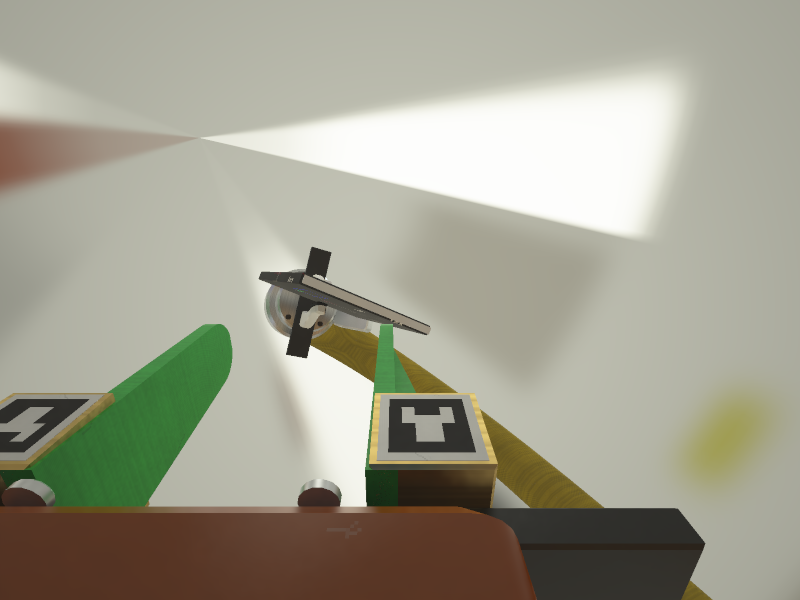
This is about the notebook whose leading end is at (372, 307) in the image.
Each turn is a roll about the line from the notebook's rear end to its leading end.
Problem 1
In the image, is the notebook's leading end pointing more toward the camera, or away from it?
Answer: toward
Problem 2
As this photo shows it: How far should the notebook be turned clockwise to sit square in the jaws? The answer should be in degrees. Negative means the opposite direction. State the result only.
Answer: -7
